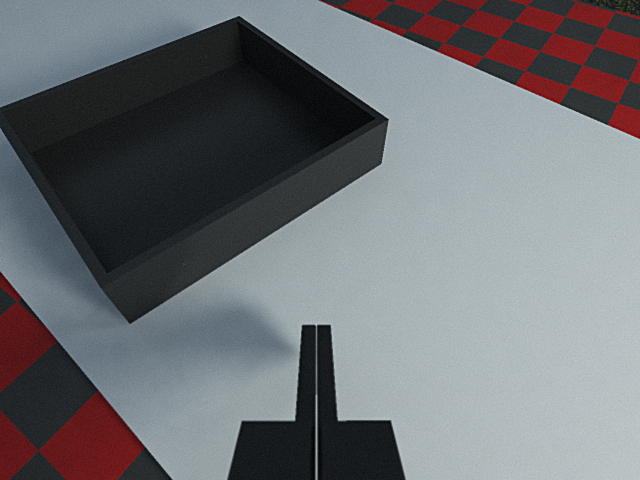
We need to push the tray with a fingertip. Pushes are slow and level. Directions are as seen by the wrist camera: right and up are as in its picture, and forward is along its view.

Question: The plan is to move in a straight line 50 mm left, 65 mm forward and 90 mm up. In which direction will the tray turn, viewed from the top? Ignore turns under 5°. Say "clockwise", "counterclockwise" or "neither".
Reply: counterclockwise

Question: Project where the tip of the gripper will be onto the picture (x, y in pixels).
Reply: [214, 127]

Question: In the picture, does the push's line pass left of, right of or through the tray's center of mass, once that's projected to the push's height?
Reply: Right of it

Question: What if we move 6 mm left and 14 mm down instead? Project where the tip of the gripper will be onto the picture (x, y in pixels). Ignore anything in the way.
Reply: [299, 387]
